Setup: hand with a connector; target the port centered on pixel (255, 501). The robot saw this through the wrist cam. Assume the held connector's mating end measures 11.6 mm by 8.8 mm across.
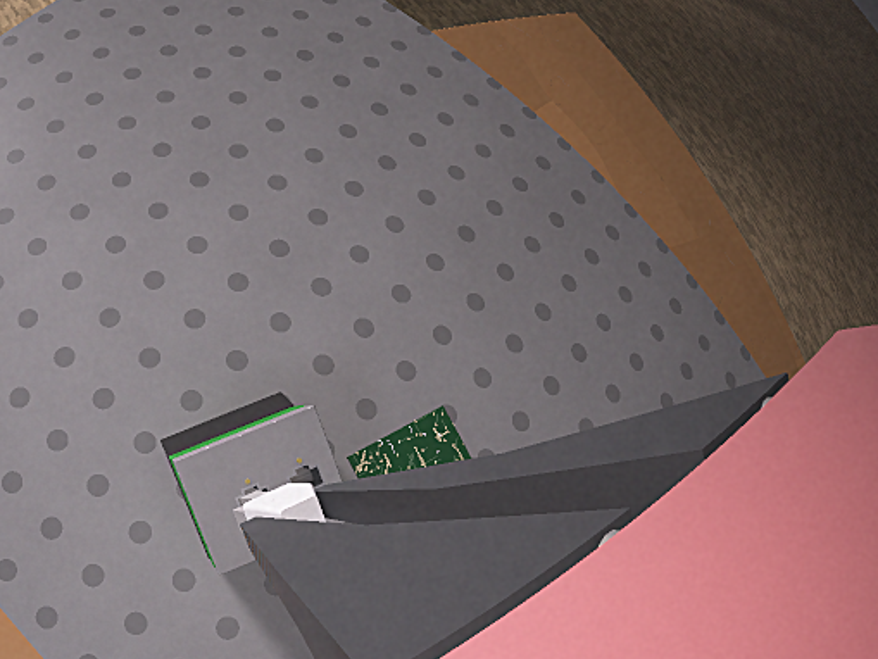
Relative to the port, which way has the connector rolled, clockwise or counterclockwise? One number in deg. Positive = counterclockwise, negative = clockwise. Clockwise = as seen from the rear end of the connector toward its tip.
0
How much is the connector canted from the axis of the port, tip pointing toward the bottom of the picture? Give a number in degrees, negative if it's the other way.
5
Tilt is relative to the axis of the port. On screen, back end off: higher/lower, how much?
Higher, 5°
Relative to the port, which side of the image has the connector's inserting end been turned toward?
Left
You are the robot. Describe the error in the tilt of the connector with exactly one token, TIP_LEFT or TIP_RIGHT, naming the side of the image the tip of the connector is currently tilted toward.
TIP_LEFT
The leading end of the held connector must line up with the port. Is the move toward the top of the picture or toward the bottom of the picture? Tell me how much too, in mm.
down, 5.5 mm
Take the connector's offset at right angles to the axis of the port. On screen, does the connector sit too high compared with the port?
Yes
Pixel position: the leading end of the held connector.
(254, 512)
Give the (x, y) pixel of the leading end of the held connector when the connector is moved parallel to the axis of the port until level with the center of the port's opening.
(222, 487)
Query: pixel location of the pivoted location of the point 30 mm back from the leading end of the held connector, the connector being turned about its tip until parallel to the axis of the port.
(276, 529)
